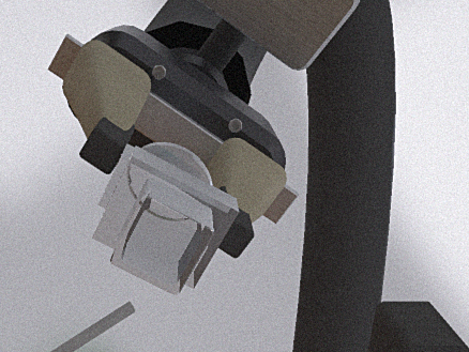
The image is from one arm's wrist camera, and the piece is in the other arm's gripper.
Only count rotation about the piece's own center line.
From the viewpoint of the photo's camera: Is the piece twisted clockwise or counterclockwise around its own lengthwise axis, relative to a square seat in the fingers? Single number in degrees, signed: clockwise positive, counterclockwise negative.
-6.2

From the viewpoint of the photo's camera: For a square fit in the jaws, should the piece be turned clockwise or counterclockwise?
clockwise

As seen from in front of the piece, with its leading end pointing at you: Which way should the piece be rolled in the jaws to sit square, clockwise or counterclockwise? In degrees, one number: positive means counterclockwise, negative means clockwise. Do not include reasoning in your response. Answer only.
-6.2
